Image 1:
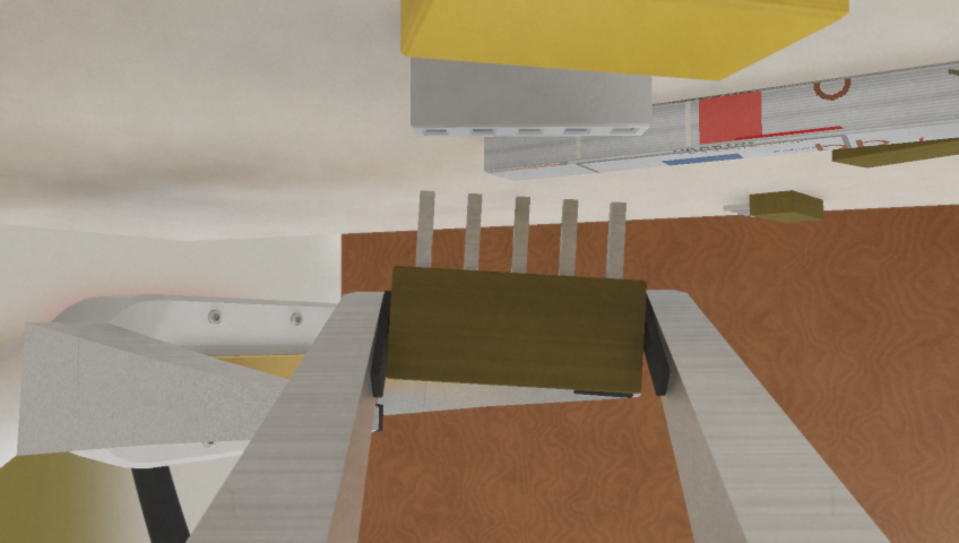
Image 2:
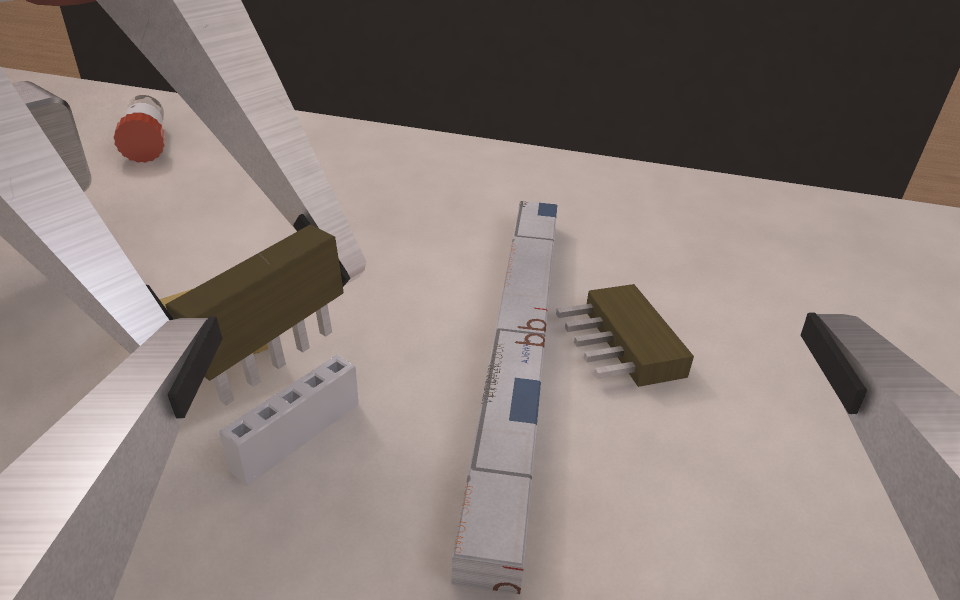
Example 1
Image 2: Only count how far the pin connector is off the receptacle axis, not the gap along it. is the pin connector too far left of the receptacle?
yes
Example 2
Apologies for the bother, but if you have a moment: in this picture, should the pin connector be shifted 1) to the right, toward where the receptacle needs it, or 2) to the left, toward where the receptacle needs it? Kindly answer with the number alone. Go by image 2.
1
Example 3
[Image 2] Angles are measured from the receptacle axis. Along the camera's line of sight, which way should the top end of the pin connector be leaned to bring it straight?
Away from the camera
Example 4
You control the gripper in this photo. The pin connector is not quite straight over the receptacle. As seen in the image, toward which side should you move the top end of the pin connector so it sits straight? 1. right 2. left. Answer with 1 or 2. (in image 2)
1
